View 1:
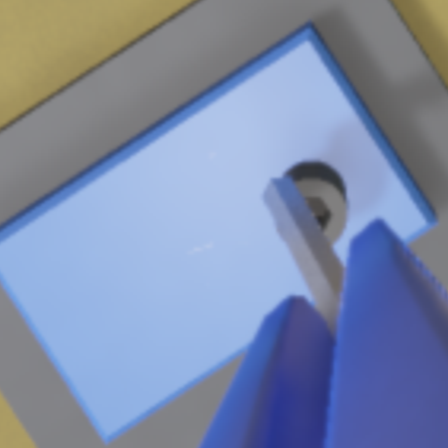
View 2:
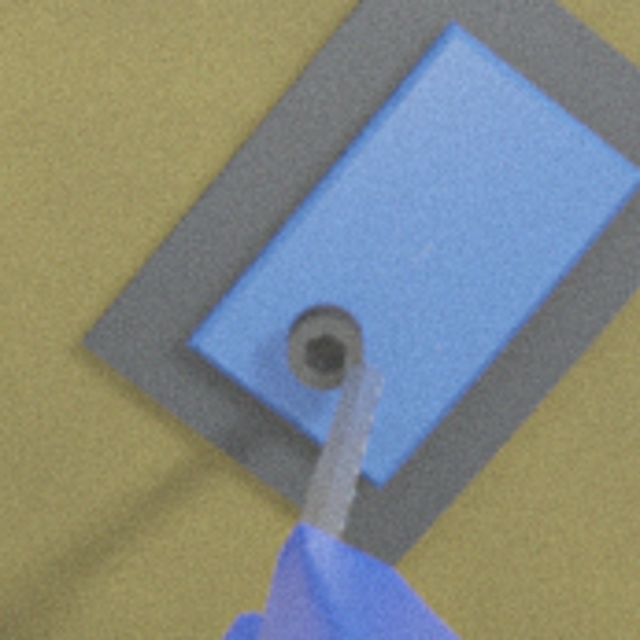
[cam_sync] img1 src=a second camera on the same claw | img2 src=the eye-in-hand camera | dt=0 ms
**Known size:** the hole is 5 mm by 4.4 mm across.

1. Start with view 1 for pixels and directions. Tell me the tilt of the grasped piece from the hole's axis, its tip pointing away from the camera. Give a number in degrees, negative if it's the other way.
6
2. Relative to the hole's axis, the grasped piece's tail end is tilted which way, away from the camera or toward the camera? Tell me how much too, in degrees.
toward, 6°
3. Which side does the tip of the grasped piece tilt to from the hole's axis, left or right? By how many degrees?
left, 10°
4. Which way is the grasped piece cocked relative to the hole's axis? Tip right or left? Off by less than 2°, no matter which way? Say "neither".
left
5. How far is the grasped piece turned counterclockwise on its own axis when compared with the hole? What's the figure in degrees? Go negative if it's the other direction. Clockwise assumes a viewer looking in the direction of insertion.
0
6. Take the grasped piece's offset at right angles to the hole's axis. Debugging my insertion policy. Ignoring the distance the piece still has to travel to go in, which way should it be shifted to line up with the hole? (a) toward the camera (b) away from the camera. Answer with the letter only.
b
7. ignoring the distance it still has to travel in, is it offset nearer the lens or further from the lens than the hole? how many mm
nearer the lens, 3.2 mm
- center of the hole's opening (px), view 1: (310, 216)
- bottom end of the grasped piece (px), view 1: (280, 194)
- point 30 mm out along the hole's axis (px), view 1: (308, 335)
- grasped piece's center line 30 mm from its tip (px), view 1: (327, 279)
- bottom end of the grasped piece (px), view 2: (365, 378)
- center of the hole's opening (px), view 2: (325, 354)
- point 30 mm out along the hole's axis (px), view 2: (323, 447)
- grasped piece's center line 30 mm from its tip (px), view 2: (324, 516)
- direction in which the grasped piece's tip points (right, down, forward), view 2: [0.16, -0.16, 0.97]
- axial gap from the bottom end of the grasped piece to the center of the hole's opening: 0.0022 m
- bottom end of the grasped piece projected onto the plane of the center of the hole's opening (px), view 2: (364, 372)
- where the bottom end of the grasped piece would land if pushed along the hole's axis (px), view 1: (281, 187)
